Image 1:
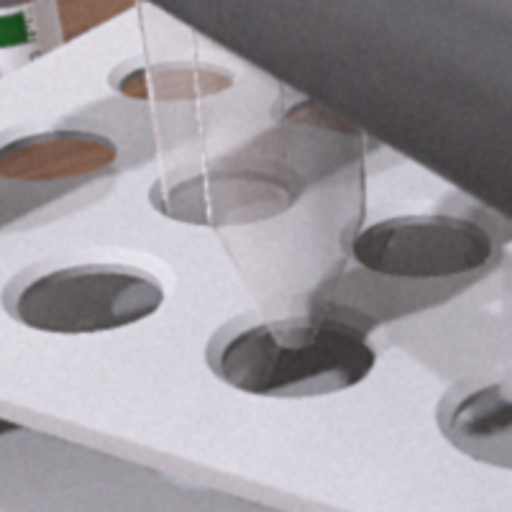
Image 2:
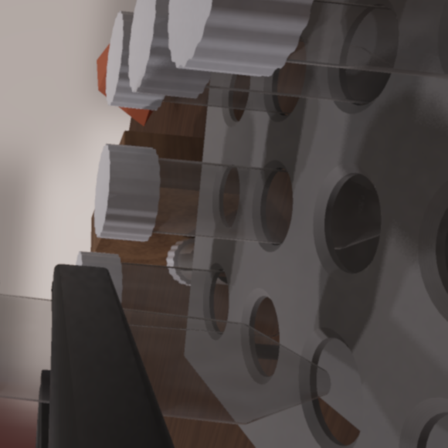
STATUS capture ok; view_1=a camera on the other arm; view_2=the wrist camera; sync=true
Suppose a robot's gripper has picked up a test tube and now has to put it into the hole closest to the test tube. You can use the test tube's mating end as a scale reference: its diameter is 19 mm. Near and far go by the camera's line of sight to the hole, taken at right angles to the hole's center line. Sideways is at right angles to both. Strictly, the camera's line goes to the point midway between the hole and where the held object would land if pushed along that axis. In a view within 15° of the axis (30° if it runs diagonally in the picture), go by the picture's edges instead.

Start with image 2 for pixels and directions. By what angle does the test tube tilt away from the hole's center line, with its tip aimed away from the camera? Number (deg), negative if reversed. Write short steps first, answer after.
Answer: If it were straight, the test tube would be seen about 62° from end-on
It's seen about 60° from end-on
Its back end leans 62 - 60 = 2° towards the camera, so its tip points away from the camera
Final answer: 2

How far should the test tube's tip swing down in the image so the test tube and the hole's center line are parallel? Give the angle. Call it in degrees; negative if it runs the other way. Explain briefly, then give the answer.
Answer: Tip at [324, 382]
50 mm back along its center line: [77, 353]
If it were straight, that would be at [76, 363]
The difference has a component of 9.9 px up in the image
At about 5.42 px/mm, that's 9.9 / 5.42 = 1.8 mm
Its back end leans asin(1.8 / 50) = 2° that way, so its tip points down in the image
Final answer: -2

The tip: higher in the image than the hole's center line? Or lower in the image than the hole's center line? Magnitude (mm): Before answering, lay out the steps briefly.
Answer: Tip at [324, 382], hole at [327, 389]
Gap along the axis ≈ 0.2 mm
Pushed straight in, it lands at [325, 382]
Its miss has a component of 7.1 px up in the image
Scale that way ≈ 5.42 px/mm
Offset = 7.1 / 5.42 = 1.3 mm
Final answer: 1.3 mm higher

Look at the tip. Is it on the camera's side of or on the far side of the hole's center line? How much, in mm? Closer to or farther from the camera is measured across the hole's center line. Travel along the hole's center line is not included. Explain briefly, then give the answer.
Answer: Image 2: tip at [324, 382], hole at [327, 389]
Image 1: tip at [294, 339], hole at [297, 346]
Let g be the gap along the axis, d the offset away from image 2's camera, and s the offset downward in image 2
s ≈ -1.3 mm
In image 2 it looks 0.5 mm out along the axis: 0.88 g + 0.48 d = 0.5
In image 1 it looks -0.3 mm across the axis (right is positive): -0.97 d - 0.25 s = -0.3
Solving: g = 0.2 mm, d = 0.6 mm
Final answer: 0.6 mm to the far side
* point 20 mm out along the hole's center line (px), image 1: [284, 199]
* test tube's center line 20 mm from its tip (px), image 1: [286, 190]
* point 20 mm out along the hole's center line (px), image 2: [229, 381]
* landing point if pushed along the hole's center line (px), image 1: [294, 341]

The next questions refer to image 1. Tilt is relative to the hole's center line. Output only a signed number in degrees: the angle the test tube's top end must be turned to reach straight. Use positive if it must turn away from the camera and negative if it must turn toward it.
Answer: -2

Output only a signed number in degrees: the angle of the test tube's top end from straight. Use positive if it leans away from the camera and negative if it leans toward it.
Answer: 2
